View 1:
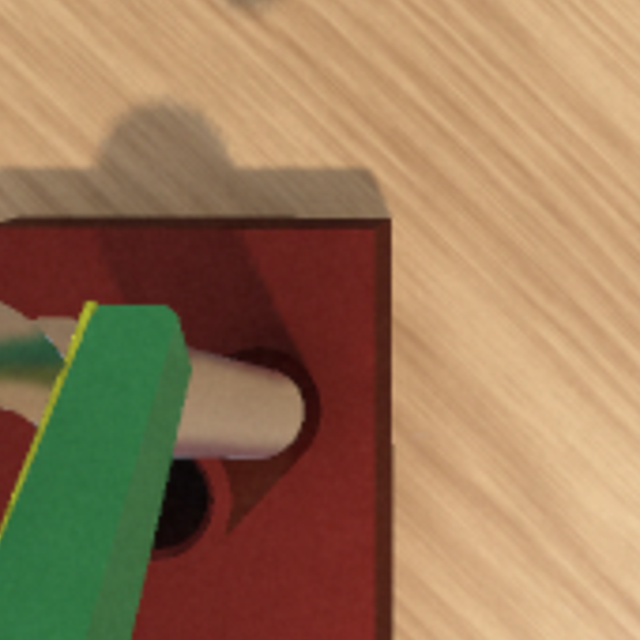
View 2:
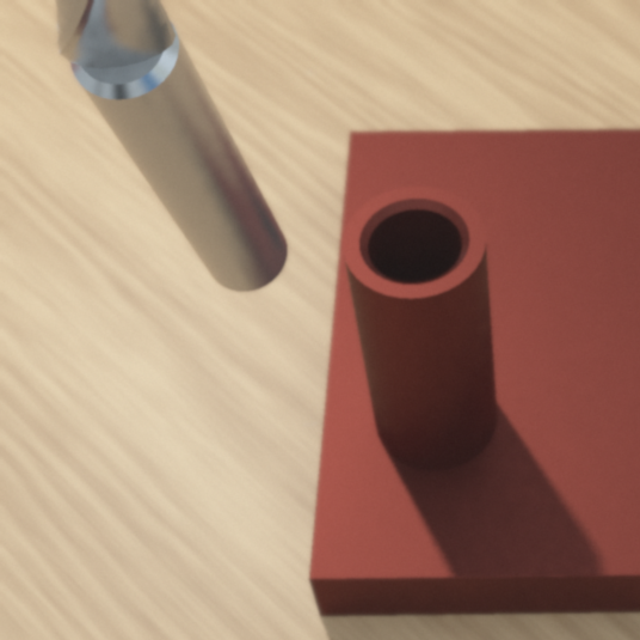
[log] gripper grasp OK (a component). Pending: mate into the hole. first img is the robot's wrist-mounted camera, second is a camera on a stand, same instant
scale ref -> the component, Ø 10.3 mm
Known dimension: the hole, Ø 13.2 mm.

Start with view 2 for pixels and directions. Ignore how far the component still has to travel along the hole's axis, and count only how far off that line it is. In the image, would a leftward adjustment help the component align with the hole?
No
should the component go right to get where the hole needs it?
yes
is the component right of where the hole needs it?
no
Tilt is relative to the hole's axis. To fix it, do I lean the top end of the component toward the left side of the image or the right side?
Right side
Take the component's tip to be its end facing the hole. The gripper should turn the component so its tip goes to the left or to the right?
So the tip goes to the left.
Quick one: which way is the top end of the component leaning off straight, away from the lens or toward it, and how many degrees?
Toward the lens, 15°
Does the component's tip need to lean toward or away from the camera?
It needs to lean toward the camera.
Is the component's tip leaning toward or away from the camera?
It's leaning away from the camera.
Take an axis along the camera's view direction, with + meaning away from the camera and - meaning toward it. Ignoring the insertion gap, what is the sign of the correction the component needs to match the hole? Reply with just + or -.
+
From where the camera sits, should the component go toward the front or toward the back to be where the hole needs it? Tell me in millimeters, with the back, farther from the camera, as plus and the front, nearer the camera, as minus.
+11.0 mm
